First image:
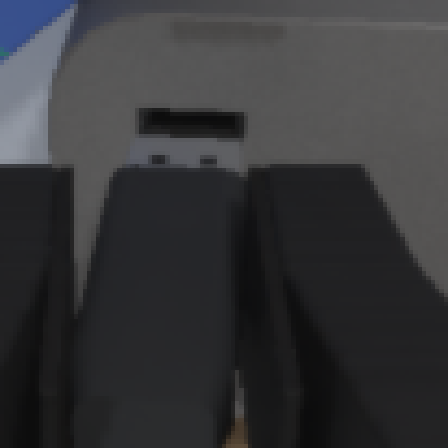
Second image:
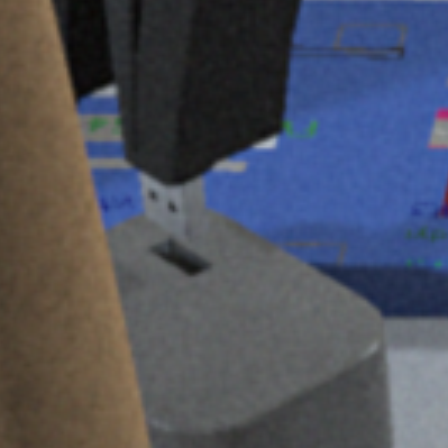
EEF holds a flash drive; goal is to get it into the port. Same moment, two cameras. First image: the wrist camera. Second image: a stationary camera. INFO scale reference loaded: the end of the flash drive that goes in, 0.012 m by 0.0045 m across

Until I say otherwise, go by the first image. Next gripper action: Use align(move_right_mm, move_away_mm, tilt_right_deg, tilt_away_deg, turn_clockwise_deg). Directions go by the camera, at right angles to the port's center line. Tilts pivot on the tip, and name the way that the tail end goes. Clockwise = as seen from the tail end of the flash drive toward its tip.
align(0.0, 0.0, 0, 0, 0)
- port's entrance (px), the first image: x=190, y=128
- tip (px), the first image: x=186, y=154
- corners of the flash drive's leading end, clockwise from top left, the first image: x=132, y=134, x=242, y=138, x=240, y=175, x=132, y=170
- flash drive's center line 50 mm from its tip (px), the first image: x=145, y=429
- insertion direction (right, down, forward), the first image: [0.10, -0.55, 0.83]
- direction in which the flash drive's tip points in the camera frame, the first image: [0.10, -0.55, 0.83]
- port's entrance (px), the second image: x=180, y=257
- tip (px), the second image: x=176, y=224
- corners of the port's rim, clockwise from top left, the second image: x=147, y=249, x=169, y=237, x=214, y=265, x=192, y=277
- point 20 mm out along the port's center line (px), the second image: x=169, y=156
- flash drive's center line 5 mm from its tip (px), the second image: x=174, y=199
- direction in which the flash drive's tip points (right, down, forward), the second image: [0.03, 0.87, 0.50]
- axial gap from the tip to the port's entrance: 0.0065 m
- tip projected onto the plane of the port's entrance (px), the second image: x=180, y=257
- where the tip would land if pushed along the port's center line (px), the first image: x=190, y=128
